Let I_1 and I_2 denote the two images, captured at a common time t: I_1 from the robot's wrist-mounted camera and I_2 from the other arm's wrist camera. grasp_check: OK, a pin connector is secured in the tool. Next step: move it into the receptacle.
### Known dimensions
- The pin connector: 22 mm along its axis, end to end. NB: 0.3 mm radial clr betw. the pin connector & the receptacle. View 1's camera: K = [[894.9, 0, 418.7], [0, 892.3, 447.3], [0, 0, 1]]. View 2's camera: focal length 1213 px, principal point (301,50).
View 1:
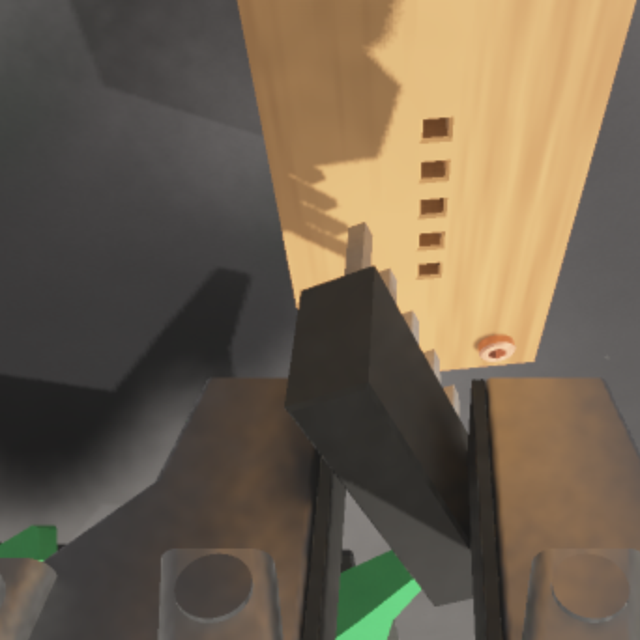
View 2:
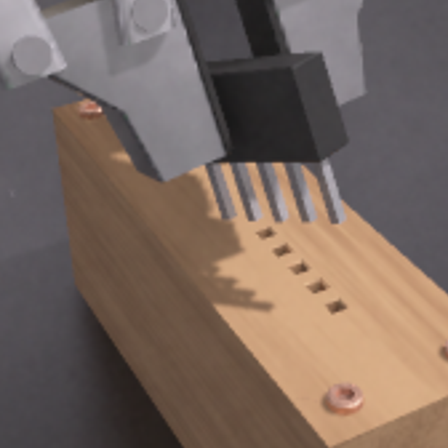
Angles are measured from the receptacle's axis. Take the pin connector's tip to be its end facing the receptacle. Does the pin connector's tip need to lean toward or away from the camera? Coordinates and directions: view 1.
It needs to lean toward the camera.
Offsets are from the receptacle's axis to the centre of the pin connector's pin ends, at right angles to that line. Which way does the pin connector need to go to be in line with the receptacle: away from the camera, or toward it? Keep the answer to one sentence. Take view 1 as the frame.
It needs to go toward the camera.
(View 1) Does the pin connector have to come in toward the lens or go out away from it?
in
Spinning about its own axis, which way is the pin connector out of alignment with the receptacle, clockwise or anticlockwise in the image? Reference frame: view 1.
It's out anticlockwise.
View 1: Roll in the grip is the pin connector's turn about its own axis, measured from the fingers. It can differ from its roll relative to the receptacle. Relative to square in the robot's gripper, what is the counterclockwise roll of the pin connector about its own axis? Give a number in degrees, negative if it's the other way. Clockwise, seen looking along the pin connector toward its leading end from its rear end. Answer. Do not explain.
+22.6
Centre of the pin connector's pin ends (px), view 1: (408,318)
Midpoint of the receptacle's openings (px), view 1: (432,208)
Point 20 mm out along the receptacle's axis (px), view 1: (462,397)
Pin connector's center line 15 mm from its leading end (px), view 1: (407,439)
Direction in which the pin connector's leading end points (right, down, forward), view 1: [0.00, -0.74, 0.67]
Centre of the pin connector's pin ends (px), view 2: (282,219)
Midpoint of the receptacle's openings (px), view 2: (298,267)
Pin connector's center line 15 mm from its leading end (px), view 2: (249,117)
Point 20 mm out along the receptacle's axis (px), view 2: (294,145)
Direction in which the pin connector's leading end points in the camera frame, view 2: [0.29, 0.93, 0.21]
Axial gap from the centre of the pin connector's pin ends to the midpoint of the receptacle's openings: 10.5 mm
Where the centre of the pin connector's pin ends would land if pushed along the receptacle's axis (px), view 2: (284,282)
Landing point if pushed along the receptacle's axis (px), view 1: (395,225)
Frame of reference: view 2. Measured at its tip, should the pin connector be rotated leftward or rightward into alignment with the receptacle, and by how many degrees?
Leftward, 14.8°
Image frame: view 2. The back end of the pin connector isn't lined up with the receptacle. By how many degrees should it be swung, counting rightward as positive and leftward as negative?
+14.8°
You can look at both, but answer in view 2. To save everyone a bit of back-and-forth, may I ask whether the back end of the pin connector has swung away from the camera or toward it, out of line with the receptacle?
Away
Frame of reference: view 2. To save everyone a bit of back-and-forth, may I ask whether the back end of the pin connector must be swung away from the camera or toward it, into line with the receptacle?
Toward
